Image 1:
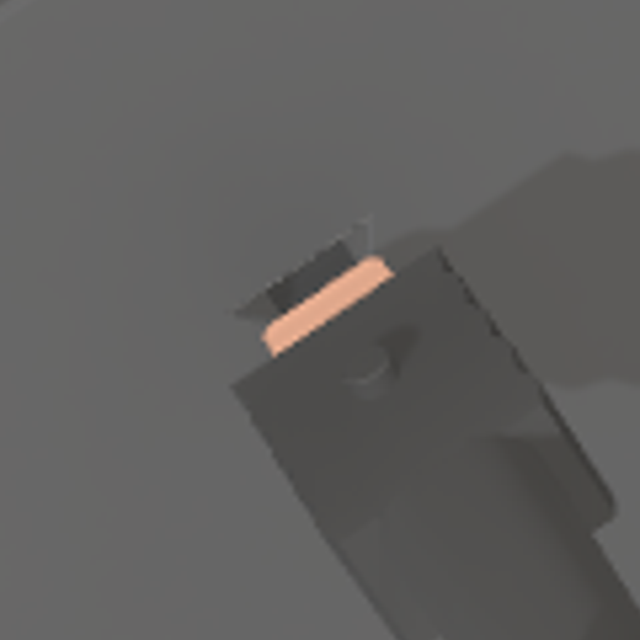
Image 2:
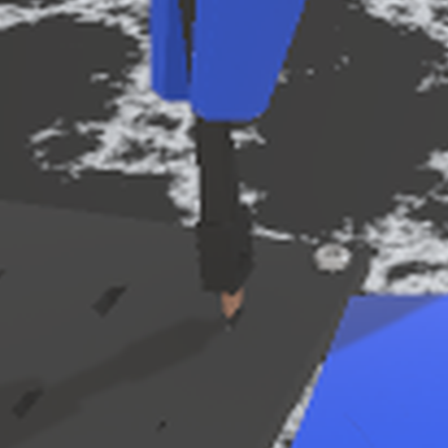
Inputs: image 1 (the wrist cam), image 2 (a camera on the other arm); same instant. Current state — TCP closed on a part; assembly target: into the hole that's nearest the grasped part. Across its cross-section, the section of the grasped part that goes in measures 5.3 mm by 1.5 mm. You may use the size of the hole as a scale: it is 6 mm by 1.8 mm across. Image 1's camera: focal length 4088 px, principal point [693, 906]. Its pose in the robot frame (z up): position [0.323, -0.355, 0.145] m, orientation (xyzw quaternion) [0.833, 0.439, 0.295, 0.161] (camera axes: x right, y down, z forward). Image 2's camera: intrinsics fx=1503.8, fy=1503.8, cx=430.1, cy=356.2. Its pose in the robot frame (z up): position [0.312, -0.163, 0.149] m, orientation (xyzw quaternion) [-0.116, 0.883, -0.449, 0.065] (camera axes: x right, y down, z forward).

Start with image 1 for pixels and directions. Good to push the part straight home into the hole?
Yes. It's lined up and straight, so guide it straight in.
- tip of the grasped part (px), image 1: [326, 304]
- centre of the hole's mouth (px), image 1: [316, 284]
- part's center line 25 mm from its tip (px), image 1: [537, 616]
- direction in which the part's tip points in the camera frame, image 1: [-0.35, -0.53, 0.77]
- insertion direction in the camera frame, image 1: [-0.35, -0.53, 0.77]
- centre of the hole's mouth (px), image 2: [232, 318]
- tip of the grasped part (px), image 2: [232, 309]
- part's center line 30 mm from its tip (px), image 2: [215, 150]
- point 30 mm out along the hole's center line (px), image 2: [215, 159]
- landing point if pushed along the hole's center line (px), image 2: [232, 317]
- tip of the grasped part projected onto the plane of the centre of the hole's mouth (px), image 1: [314, 286]
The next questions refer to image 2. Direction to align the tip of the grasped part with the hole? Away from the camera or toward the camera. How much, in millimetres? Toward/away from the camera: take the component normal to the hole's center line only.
toward, 0.1 mm
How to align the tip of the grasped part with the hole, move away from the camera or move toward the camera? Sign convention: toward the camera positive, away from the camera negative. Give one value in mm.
0.1
